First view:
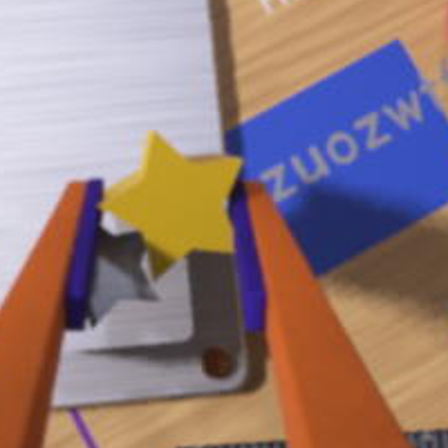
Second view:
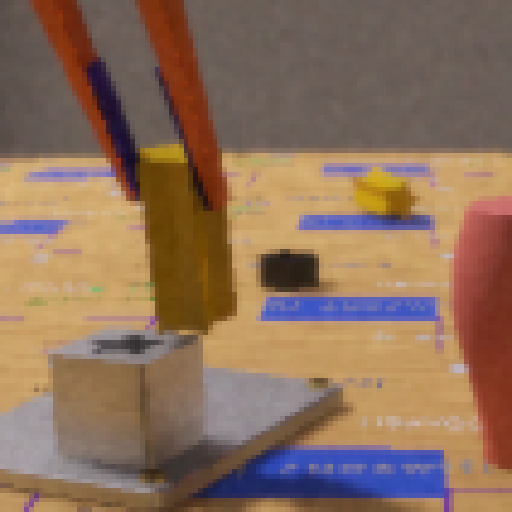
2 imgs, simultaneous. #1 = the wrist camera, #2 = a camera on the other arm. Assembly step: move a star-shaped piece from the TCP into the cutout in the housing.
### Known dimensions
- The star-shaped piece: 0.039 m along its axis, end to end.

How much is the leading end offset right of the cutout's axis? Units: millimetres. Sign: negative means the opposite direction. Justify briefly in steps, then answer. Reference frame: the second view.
Leading end at [193, 320], cutout at [126, 344]
Gap along the axis ≈ 3.8 mm
Pushed straight in, it lands at [194, 337]
Its miss has a component of 68.9 px right
Scale that way ≈ 4.58 px/mm
Offset = 68.9 / 4.58 = 15.0 mm
So: 15.0
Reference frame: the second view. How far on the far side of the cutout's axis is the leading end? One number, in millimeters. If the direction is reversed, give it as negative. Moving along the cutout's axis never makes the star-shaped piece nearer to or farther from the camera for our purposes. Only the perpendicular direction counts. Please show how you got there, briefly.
Leading end at [193, 320], cutout at [126, 344]
Gap along the axis ≈ 3.8 mm
Pushed straight in, it lands at [194, 337]
Its miss has a component of 4.0 px farther from the camera
Scale that way ≈ 1.14 px/mm
Offset = 4.0 / 1.14 = 3.5 mm
So: 3.5
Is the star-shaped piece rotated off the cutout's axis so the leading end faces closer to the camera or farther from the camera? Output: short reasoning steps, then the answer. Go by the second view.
If it were straight, the star-shaped piece would be seen about 76° from end-on
It's seen about 67° from end-on
Its back end leans 76 - 67 = 9° closer to the camera, so its leading end points farther from the camera
So: farther
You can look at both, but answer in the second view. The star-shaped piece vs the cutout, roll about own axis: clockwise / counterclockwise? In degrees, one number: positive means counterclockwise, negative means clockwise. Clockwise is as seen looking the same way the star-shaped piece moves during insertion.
-5
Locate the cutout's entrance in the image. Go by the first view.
[106, 268]
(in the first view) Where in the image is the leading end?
[166, 189]
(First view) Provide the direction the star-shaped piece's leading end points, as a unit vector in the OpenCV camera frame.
[-0.04, 0.02, 1.00]
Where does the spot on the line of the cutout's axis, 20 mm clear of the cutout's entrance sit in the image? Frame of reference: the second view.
[121, 255]
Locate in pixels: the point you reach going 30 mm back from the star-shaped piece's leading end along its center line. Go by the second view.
[179, 192]
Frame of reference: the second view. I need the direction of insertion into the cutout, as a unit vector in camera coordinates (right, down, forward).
[-0.01, 0.91, 0.40]
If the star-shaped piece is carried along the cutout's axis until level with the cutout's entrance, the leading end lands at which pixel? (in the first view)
[166, 191]
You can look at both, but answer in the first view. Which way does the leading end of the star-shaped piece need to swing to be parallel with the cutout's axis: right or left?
right
